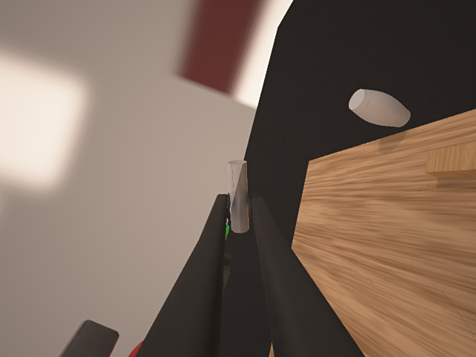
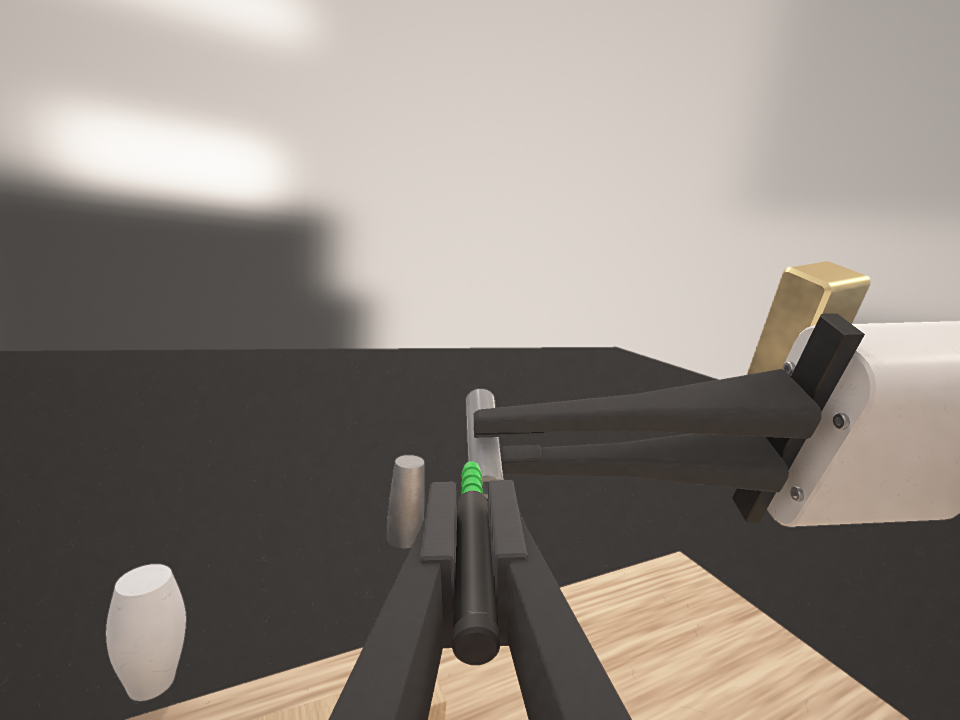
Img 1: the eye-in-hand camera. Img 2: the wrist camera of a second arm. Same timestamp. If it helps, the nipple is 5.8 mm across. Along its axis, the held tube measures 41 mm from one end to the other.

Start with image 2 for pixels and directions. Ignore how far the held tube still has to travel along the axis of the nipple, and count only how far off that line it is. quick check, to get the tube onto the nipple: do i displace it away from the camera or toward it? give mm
toward the camera, 8.6 mm
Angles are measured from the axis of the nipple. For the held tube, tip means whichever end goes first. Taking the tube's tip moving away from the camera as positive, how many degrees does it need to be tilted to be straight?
-20°
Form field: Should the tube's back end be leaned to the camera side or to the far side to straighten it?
The back end should be leaned 20° to the far side.
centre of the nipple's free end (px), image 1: x=225, y=226
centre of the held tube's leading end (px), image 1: x=240, y=229
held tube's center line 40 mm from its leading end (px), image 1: x=237, y=164
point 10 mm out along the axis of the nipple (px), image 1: x=230, y=212
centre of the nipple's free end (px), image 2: x=471, y=468
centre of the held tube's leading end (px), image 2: x=486, y=488
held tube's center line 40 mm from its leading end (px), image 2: x=480, y=402
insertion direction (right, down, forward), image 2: [0.03, 0.26, -0.96]
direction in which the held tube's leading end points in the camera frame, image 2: [0.05, 0.58, -0.81]
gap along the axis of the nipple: 3.1 mm
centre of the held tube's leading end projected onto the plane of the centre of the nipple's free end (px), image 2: x=487, y=493
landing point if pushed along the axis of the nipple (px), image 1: x=238, y=233
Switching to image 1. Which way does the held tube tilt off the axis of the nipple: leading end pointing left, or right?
right
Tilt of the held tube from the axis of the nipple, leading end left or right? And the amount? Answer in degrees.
right, 20°
